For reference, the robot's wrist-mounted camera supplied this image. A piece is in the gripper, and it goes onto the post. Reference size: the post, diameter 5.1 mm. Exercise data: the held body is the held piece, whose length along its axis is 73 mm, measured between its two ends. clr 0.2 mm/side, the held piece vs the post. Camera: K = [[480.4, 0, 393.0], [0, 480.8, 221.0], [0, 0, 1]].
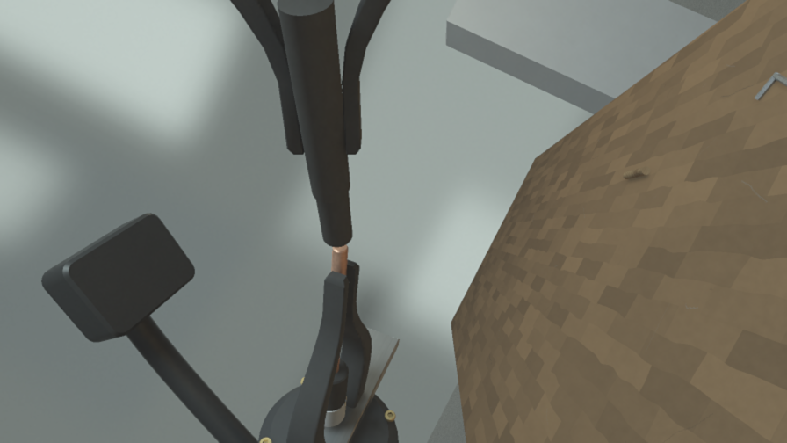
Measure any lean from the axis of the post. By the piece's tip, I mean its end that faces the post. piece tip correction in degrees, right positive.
-7
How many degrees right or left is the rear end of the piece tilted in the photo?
7° left.
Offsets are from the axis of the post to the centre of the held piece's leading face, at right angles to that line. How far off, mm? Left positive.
1.1 mm
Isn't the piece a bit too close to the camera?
Yes
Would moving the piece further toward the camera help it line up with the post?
No
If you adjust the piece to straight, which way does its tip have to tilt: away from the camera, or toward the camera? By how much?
Toward the camera, 17 degrees
